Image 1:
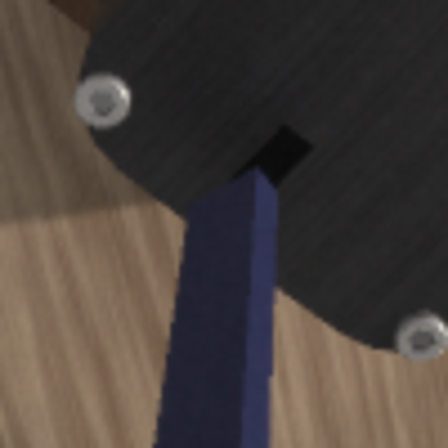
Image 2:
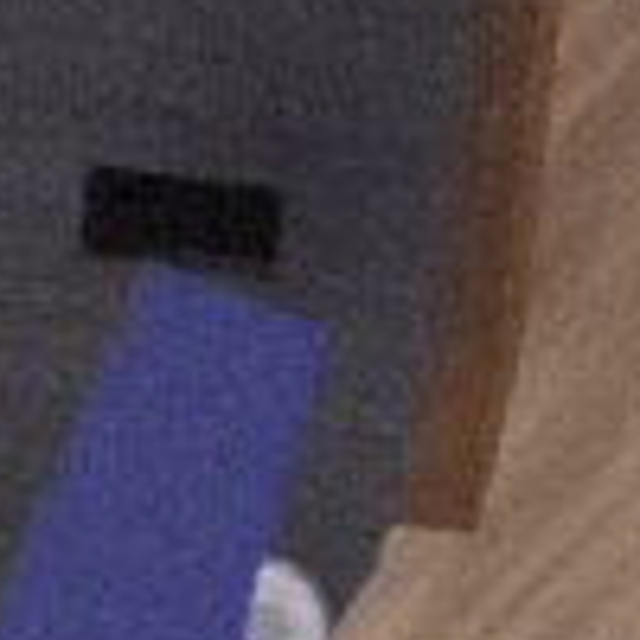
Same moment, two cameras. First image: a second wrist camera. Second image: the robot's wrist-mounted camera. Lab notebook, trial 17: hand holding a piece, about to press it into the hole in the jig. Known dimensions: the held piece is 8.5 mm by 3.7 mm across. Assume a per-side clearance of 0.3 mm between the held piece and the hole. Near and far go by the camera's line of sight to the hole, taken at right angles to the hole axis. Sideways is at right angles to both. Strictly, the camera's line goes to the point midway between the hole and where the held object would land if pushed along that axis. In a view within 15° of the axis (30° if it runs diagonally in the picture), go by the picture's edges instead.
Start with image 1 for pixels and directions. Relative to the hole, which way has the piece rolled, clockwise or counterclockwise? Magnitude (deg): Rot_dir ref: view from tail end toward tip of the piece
Clockwise, 15°
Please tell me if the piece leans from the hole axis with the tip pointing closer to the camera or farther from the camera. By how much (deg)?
Closer, 1°
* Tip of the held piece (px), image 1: [232, 199]
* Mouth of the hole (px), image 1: [271, 164]
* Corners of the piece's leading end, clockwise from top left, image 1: [188, 206], [257, 166], [277, 193], [208, 232]
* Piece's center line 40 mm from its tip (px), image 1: [214, 402]
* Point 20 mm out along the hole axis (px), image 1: [276, 244]
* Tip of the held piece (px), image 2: [222, 332]
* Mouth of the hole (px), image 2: [181, 222]
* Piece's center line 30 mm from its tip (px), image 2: [140, 563]
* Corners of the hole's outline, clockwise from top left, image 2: [86, 162], [284, 189], [275, 282], [79, 256]
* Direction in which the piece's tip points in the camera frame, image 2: [0.01, -0.40, 0.92]
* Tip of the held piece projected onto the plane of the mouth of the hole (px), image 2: [245, 287]
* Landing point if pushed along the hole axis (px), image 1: [232, 170]
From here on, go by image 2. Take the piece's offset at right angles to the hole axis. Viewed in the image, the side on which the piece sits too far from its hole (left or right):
Right
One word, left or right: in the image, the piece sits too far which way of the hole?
right
